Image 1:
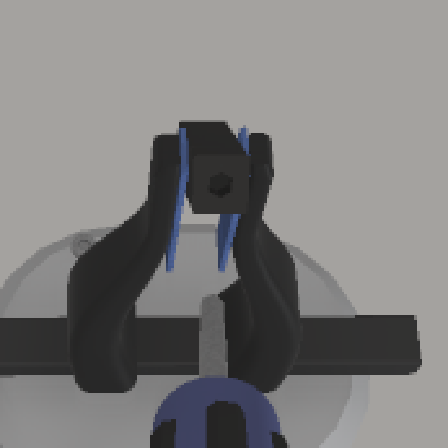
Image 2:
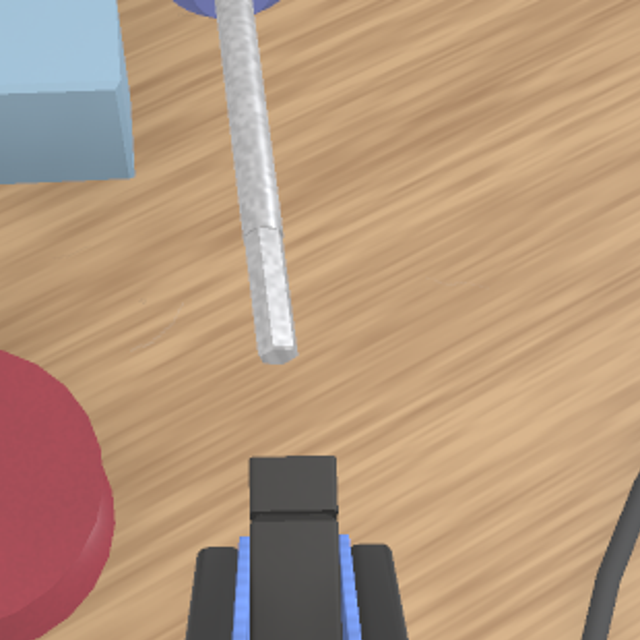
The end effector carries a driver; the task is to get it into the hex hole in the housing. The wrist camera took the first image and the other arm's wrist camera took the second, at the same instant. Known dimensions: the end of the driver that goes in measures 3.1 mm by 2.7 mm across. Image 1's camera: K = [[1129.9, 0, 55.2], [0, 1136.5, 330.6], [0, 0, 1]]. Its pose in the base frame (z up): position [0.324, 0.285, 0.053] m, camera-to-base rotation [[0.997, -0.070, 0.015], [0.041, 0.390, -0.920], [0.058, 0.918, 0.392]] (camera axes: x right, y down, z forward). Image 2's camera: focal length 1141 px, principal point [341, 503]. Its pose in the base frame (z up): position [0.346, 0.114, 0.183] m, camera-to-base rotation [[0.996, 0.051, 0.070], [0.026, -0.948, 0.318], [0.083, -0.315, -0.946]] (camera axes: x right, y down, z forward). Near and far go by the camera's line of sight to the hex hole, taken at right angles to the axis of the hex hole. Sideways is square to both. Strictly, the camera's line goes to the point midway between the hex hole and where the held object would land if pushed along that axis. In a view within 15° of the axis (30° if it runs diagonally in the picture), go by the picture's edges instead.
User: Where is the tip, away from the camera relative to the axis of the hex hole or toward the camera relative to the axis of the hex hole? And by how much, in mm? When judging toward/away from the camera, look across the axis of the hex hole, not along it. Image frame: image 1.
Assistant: Away, 13.3 mm
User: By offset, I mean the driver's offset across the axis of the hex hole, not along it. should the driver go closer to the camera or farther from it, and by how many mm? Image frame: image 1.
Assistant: closer to the camera, 13.3 mm
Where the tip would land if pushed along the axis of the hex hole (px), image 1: [209, 296]
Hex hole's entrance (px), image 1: [220, 184]
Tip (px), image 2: [278, 356]
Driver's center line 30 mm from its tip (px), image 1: [214, 405]
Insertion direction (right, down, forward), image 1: [0.02, -0.36, 0.93]
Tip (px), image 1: [211, 304]
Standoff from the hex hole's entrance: 3.1 mm
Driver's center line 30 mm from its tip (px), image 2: [236, 26]
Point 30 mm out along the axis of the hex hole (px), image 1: [255, 254]
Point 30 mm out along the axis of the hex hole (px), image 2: [286, 173]
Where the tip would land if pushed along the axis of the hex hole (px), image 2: [279, 395]
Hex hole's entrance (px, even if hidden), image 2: [293, 473]
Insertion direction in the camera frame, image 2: [0.03, 0.94, -0.35]
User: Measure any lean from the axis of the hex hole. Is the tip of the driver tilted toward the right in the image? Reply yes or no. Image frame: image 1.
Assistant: yes
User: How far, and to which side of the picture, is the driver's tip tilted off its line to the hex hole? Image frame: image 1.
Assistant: 5.5° to the right
